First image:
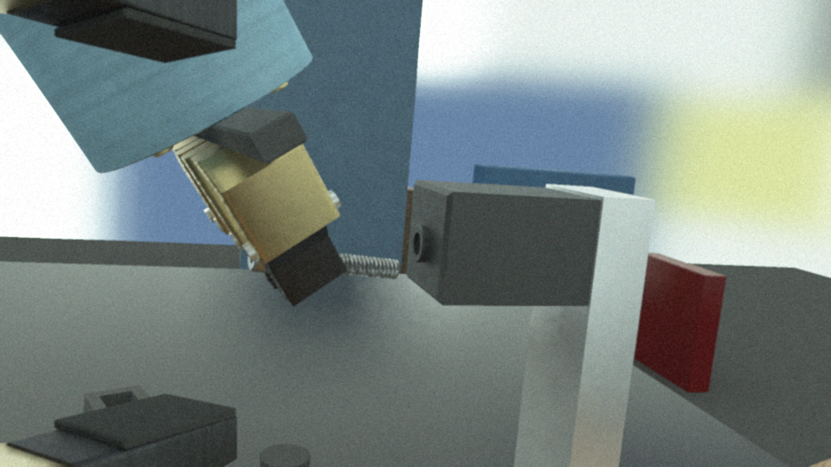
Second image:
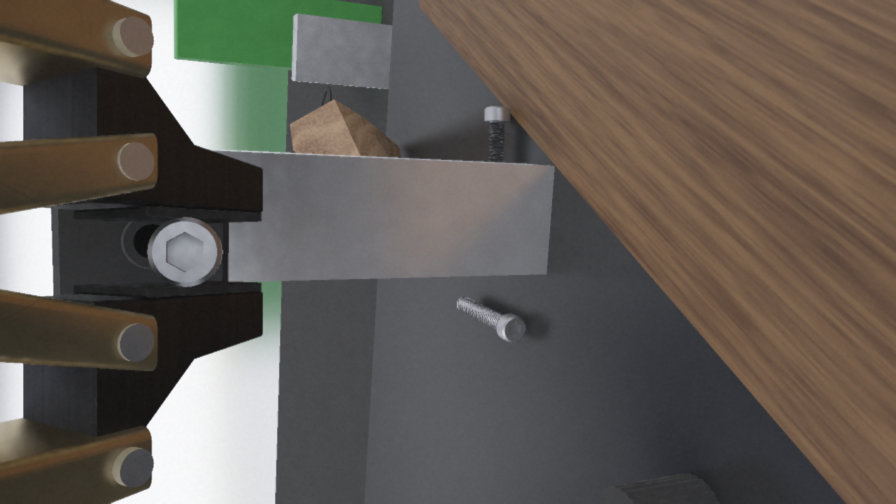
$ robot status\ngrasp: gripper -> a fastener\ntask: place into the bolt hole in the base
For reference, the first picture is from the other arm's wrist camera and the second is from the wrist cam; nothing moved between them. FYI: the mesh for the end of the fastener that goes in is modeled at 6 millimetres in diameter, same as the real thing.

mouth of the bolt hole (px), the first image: (416,243)
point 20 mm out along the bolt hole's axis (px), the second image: (154,258)
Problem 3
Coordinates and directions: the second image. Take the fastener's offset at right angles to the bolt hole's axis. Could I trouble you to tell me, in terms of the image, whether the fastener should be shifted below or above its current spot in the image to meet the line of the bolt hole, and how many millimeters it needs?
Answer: Above, 1.7 mm
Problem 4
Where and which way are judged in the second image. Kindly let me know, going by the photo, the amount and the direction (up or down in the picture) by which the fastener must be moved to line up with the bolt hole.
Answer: Up, 1.7 mm
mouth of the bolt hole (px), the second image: (152,241)
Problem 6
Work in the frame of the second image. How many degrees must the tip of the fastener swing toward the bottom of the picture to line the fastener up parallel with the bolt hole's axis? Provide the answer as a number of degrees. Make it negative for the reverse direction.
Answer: -9.3
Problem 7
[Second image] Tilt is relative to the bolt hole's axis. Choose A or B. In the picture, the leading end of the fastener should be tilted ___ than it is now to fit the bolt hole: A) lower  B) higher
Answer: B
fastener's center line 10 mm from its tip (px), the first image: (364,266)
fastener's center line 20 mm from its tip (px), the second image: (194,251)
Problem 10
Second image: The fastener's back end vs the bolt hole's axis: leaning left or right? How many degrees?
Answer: 6.0° left
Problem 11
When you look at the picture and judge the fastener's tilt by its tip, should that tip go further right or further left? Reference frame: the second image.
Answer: The tip should go further left.
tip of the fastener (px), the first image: (395,269)
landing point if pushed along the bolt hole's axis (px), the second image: (198,247)
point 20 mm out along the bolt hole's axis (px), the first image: (350,241)
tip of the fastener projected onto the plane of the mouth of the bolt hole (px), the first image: (413,269)
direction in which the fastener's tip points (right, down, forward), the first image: [0.88, 0.12, 0.46]
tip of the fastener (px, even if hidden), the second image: (200,251)
